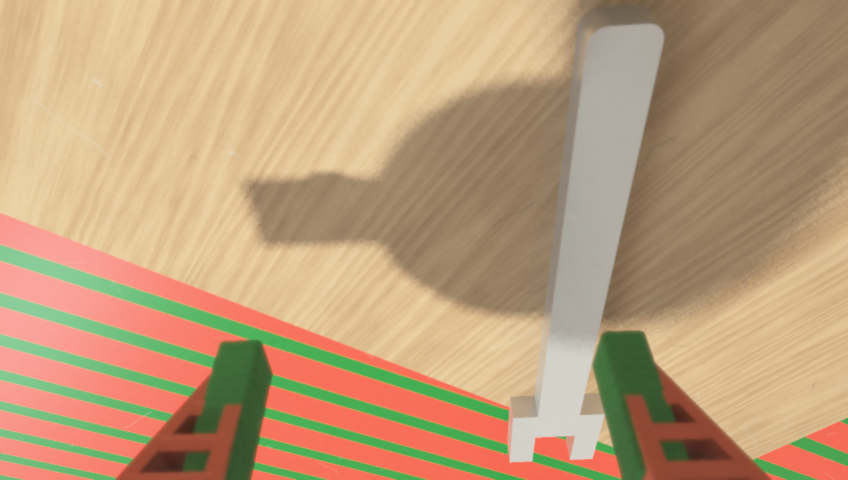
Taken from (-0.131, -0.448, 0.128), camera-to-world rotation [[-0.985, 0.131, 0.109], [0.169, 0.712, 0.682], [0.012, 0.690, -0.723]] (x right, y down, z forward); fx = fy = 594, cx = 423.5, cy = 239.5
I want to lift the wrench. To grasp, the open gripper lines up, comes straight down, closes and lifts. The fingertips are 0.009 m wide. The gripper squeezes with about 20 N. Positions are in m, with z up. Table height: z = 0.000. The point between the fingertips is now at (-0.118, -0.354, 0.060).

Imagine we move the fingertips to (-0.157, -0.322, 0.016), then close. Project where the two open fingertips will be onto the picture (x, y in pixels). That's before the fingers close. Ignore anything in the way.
(474, 274) and (703, 268)

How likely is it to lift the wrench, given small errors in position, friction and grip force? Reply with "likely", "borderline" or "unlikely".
unlikely
